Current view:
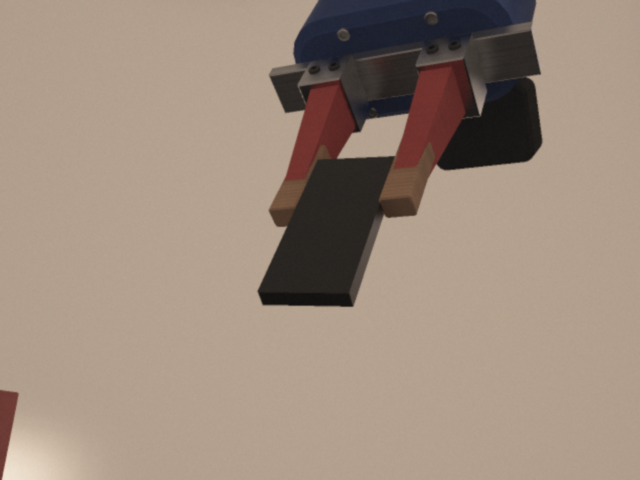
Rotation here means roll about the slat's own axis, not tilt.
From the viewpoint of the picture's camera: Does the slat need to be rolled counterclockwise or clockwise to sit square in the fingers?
Counterclockwise
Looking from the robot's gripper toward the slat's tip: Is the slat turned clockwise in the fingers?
No
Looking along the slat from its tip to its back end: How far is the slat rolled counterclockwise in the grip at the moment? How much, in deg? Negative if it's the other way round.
-6
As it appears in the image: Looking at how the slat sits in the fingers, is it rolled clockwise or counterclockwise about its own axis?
Clockwise
